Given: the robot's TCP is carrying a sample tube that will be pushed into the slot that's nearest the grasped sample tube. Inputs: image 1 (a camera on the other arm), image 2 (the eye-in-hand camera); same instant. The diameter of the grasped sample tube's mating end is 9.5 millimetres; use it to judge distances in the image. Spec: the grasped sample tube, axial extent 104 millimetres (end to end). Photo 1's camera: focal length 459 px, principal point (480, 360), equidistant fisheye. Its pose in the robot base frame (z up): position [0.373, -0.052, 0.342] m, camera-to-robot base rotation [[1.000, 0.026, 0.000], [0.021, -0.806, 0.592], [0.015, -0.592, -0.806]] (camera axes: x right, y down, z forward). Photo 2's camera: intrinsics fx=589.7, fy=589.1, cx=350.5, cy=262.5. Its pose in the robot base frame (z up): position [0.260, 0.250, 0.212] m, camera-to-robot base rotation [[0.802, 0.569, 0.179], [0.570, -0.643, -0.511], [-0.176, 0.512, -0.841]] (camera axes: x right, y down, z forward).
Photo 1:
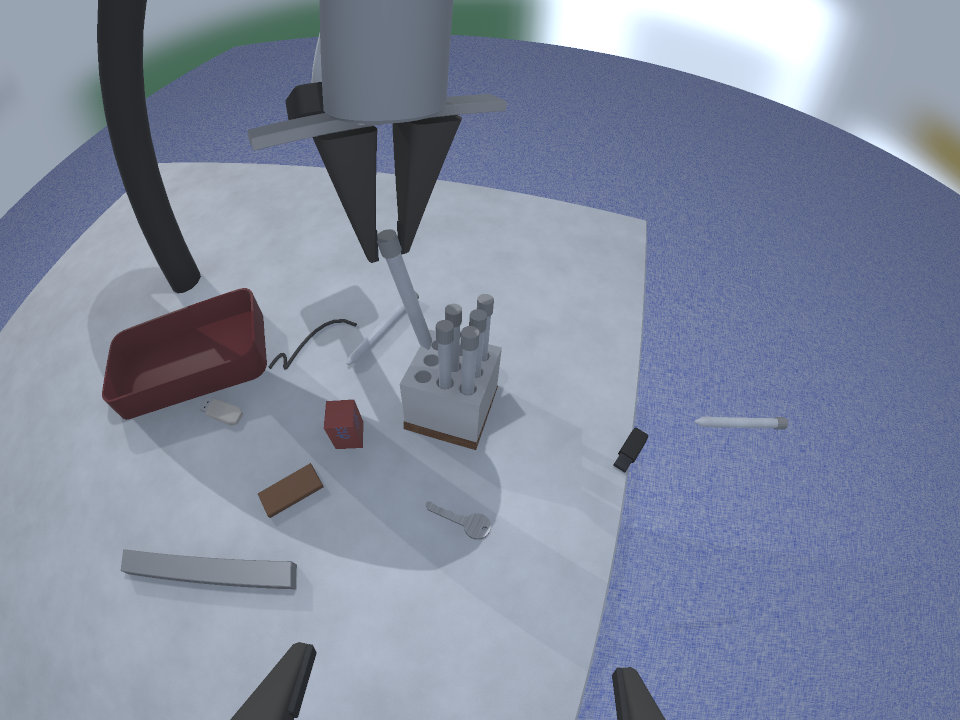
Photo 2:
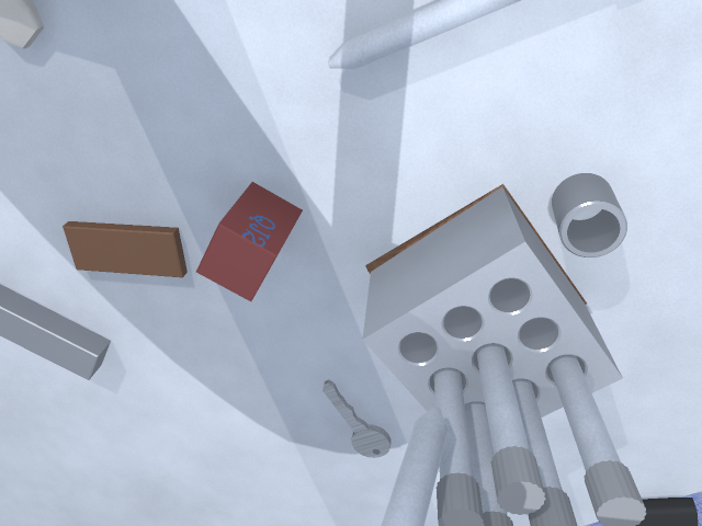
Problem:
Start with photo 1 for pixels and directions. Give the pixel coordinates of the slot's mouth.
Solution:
(423, 376)

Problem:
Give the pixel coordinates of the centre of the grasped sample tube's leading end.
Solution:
(428, 348)

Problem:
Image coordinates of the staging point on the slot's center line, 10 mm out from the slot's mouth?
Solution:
(422, 367)

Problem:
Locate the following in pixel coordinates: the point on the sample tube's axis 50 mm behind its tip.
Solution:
(410, 301)

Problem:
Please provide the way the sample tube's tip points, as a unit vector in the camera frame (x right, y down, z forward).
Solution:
[0.14, 0.58, 0.80]

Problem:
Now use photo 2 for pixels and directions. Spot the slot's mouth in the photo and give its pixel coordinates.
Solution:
(418, 349)

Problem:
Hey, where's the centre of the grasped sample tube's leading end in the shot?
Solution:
(436, 409)

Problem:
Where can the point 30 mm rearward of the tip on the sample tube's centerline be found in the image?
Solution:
(414, 484)

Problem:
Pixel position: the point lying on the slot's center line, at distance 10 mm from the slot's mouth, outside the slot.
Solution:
(418, 367)

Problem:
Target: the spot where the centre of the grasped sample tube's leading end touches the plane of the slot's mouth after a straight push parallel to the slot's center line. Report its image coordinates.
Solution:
(433, 352)

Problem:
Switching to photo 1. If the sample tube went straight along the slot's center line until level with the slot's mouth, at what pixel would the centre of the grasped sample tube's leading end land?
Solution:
(429, 374)

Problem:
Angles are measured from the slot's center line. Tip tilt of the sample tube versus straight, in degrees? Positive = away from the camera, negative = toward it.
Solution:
+5.5°

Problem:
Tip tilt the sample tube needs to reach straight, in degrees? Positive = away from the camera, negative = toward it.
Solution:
-5.5°

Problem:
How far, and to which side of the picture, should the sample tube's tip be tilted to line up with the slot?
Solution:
11.8° to the left

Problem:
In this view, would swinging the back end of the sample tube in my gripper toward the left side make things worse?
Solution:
Yes

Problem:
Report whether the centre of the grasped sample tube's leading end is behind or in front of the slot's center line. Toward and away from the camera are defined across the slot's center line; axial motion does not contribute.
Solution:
behind

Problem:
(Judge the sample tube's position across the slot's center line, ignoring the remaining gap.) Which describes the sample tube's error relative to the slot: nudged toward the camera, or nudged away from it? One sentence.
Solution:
It's nudged away from the camera.

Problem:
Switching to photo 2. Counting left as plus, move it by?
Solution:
4.9 mm

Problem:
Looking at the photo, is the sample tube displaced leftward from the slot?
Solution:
No

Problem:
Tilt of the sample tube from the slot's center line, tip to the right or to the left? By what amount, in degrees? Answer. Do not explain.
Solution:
right, 12.9 degrees
